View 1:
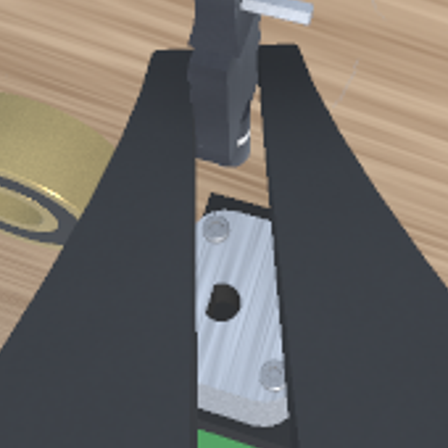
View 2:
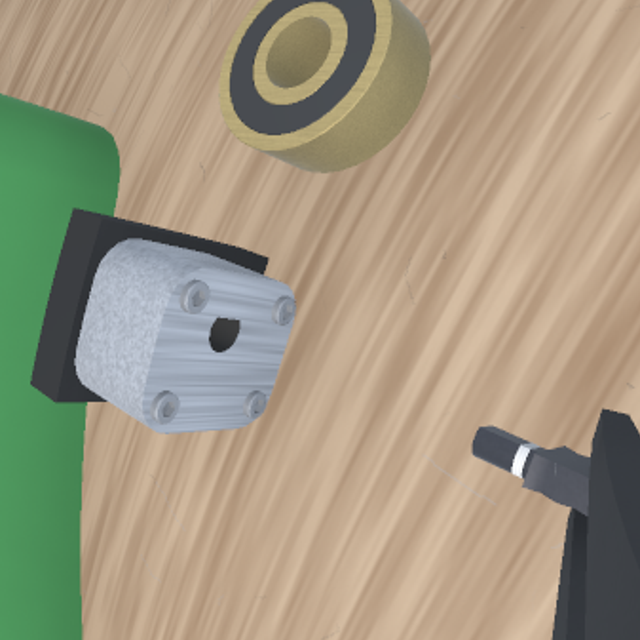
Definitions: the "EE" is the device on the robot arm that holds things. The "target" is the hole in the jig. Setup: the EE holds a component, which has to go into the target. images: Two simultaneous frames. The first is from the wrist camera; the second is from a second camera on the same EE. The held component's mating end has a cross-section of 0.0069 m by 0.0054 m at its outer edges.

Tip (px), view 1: (229, 149)
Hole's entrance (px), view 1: (221, 302)
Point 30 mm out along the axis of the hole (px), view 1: (217, 248)
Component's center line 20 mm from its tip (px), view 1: (227, 89)
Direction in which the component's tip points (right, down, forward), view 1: [0.02, 0.55, 0.84]
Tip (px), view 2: (481, 436)
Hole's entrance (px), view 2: (224, 331)
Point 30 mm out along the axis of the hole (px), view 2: (346, 387)
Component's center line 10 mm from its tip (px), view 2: (534, 460)
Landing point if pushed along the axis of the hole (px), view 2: (254, 334)
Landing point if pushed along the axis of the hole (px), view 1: (233, 262)

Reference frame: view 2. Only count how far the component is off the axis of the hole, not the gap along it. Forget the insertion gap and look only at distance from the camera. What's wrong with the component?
Too far from the camera.

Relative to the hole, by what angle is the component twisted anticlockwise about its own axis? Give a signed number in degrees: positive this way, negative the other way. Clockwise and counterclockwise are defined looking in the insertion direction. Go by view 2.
0

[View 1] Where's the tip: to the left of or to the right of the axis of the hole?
Right
